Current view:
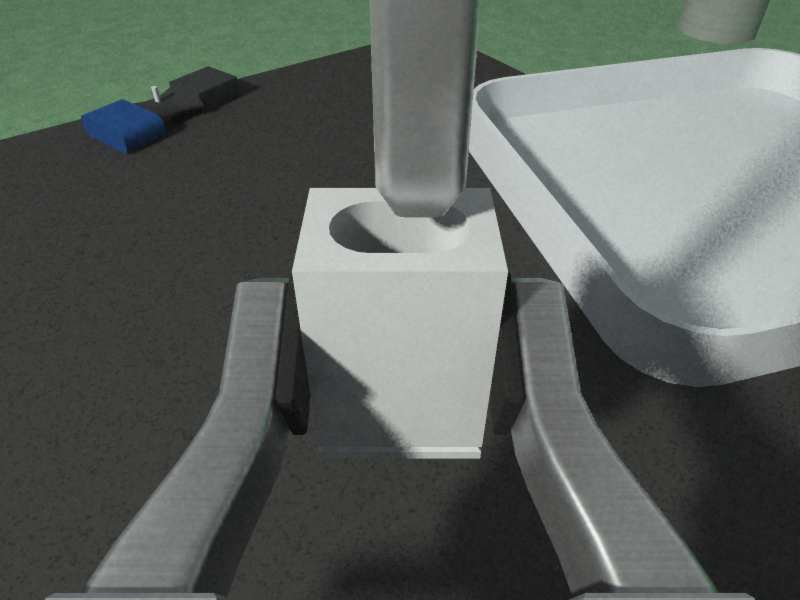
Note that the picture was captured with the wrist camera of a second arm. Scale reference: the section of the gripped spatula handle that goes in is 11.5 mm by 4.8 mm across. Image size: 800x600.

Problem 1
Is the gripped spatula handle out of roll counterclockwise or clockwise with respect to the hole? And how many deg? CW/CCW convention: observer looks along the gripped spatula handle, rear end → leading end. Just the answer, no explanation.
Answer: 0 degrees
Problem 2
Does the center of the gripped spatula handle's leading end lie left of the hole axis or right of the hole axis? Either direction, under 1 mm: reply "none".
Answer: Right
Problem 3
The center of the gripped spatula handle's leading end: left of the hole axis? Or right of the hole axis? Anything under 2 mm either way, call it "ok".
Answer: Right
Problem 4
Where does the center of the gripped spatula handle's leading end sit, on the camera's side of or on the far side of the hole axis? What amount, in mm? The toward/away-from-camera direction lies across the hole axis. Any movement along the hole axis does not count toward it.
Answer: 0 mm
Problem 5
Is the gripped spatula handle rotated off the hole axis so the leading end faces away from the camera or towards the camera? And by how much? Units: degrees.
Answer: 0 degrees
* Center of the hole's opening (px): (400,225)
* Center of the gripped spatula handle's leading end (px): (419,211)
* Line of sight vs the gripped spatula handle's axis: 57 degrees
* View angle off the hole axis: 56 degrees
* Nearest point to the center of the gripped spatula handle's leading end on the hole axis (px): (400,211)
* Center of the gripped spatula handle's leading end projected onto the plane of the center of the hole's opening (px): (419,225)
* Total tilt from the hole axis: 0 degrees
